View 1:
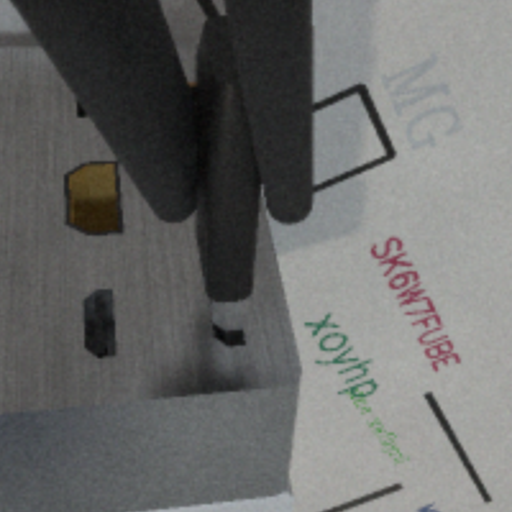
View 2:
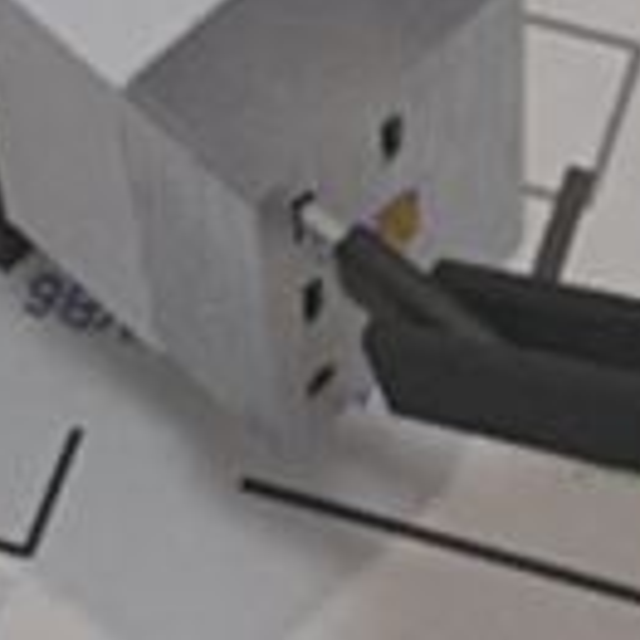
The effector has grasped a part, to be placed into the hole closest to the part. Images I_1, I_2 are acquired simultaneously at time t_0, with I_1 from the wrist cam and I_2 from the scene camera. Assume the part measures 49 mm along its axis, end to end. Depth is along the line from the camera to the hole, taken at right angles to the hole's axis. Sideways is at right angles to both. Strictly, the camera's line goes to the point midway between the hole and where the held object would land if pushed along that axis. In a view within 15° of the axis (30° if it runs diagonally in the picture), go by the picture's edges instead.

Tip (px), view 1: [222, 296]
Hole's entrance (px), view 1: [225, 312]
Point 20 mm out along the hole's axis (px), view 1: [228, 220]
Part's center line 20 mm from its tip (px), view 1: [225, 211]
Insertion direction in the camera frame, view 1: [-0.08, 0.69, 0.72]
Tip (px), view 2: [312, 225]
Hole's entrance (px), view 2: [305, 214]
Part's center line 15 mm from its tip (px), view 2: [377, 278]
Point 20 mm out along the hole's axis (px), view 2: [393, 291]
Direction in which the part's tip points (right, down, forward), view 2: [-0.71, -0.55, 0.44]
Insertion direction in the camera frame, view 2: [-0.71, -0.59, 0.37]
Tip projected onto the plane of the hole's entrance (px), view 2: [307, 220]
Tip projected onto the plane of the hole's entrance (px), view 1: [221, 301]

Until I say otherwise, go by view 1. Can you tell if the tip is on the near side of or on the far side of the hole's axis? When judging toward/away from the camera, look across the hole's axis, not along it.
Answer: Far side

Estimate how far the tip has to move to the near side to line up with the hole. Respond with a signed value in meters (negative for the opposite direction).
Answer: +0.002

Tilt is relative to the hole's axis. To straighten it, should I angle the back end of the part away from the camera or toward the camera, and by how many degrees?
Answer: Away from the camera, 5 degrees

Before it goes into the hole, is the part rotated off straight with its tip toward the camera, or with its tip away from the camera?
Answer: It's rotated with its tip away from the camera.
